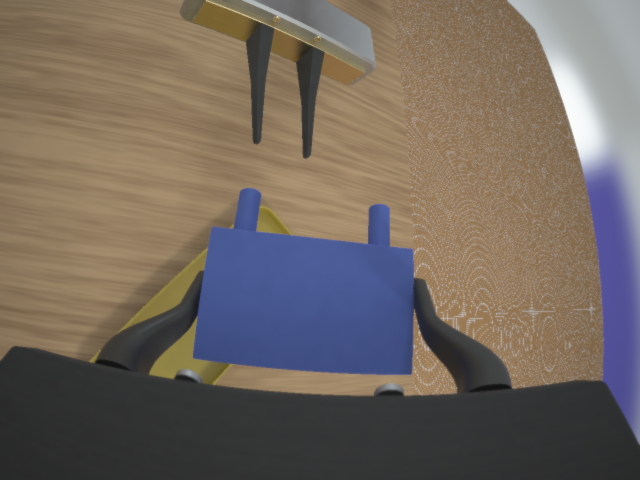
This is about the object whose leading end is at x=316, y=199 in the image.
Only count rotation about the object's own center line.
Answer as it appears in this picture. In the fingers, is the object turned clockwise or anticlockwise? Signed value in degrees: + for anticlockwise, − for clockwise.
-9.7
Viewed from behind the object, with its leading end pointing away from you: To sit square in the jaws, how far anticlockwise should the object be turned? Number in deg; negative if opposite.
9.7
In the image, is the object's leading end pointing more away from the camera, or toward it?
Away
